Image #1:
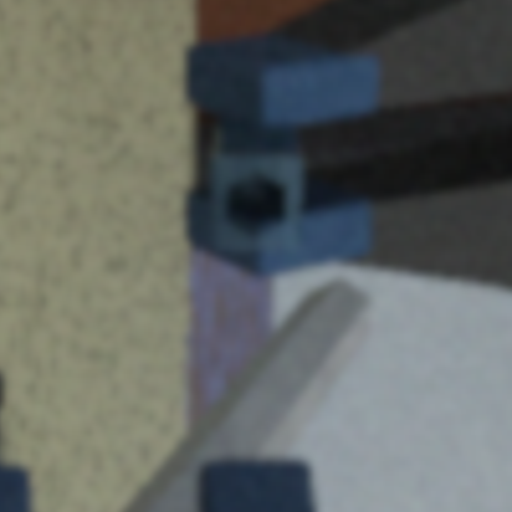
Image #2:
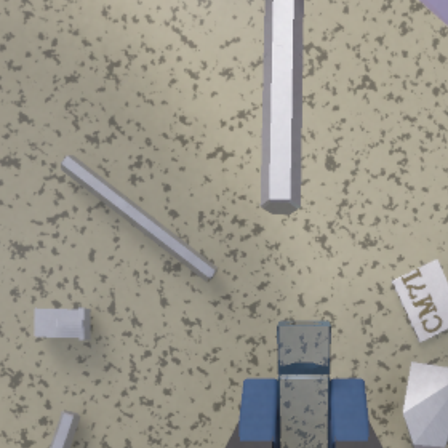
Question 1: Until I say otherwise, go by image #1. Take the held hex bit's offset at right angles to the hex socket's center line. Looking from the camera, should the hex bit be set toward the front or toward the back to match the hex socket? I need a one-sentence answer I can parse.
It should be set toward the front.
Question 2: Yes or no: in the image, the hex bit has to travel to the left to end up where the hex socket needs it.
Yes
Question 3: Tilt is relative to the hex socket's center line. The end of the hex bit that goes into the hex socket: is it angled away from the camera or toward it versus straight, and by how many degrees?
Away from the camera, 2°
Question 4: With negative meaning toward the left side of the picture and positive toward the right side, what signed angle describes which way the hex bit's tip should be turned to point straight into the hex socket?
-16°
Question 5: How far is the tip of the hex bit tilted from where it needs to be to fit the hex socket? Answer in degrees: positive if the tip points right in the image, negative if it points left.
+16°
